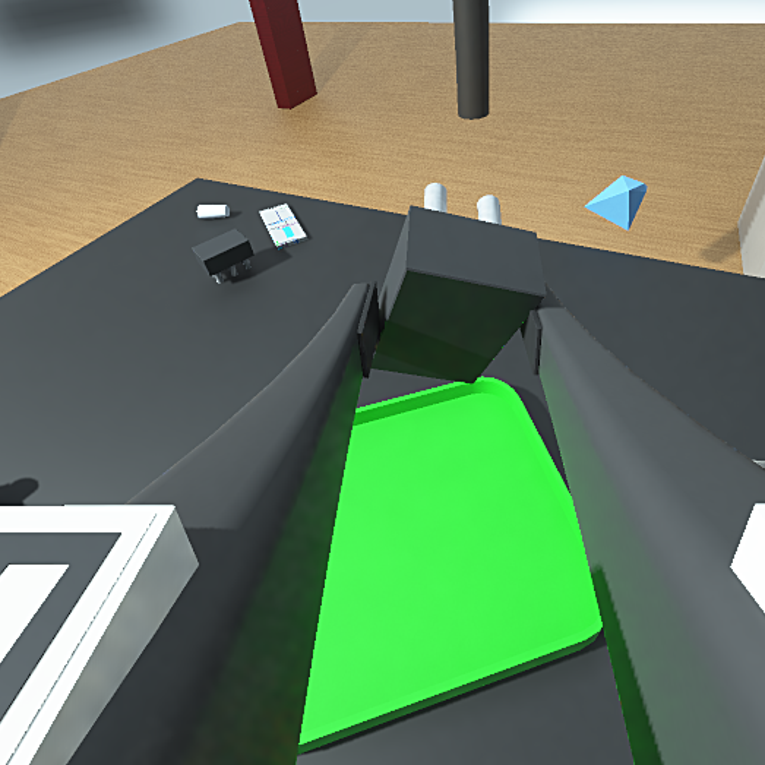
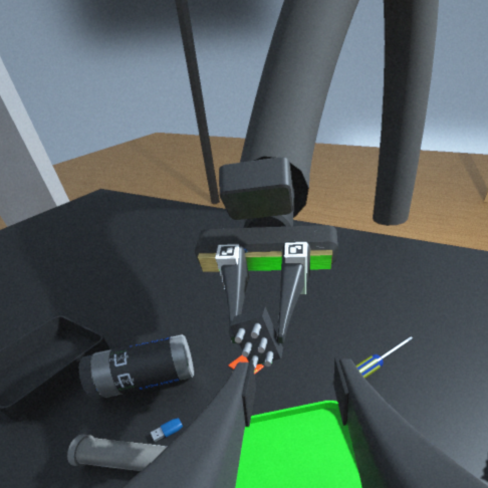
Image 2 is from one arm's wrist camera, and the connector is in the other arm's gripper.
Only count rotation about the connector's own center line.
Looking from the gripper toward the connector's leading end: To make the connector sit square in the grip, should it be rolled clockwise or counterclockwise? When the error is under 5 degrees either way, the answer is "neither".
Counterclockwise
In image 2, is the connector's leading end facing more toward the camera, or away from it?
Toward
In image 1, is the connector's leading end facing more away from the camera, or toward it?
Away
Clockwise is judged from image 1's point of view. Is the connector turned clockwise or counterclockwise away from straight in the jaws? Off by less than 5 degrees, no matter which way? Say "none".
Clockwise
